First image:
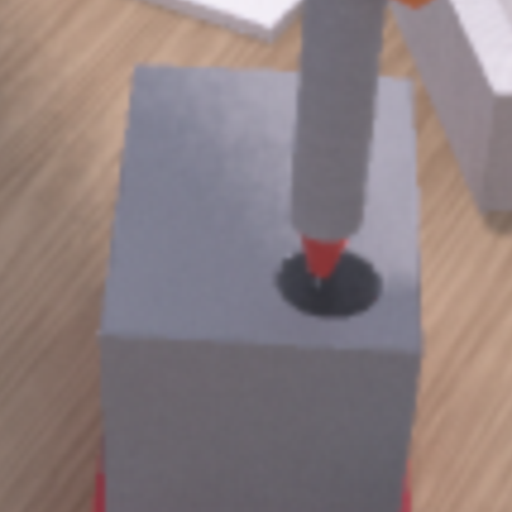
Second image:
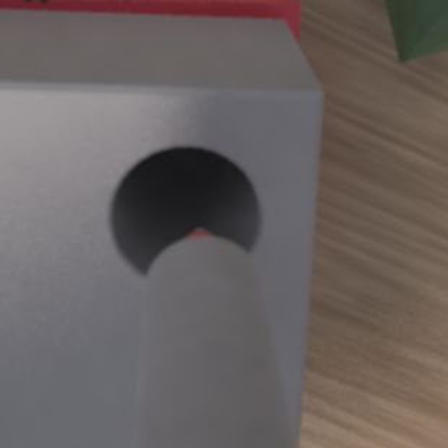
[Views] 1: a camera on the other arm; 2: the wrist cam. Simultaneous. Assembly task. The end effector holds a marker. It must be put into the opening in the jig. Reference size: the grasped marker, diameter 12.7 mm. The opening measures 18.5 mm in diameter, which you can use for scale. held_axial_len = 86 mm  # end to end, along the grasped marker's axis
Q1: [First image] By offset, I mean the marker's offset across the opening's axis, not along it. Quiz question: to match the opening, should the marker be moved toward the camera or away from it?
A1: Away from it
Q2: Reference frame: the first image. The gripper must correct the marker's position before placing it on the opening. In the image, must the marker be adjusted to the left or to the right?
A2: To the right
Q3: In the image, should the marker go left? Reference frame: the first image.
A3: No
